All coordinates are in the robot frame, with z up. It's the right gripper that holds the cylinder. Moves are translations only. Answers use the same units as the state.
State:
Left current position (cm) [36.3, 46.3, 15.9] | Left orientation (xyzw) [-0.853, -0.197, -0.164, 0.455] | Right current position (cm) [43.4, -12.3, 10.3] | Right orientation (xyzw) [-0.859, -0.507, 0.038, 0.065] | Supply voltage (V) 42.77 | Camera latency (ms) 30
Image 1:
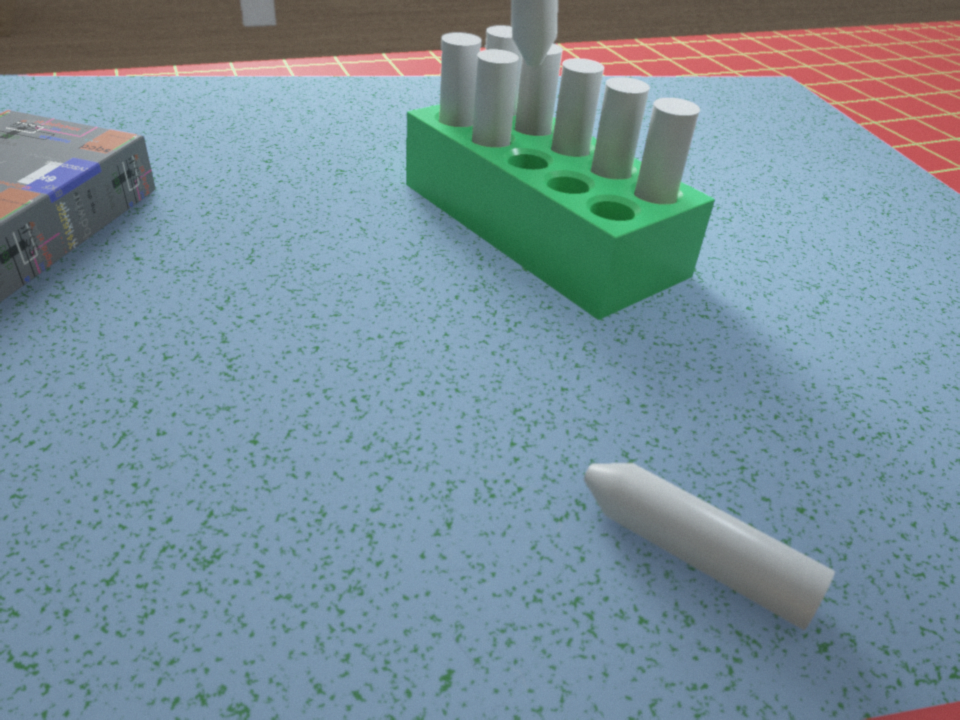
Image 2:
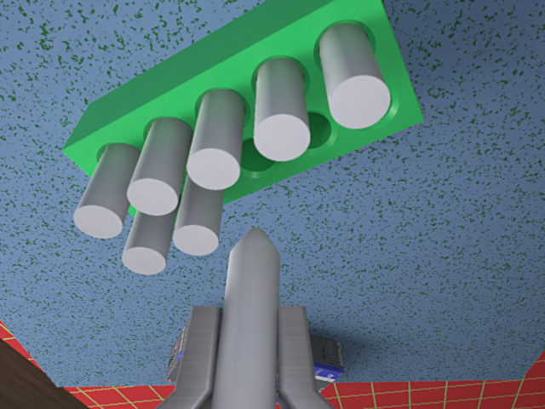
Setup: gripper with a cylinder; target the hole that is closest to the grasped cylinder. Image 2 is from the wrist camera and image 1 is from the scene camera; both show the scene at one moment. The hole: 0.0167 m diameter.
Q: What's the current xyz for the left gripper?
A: [36.3, 46.3, 15.9]
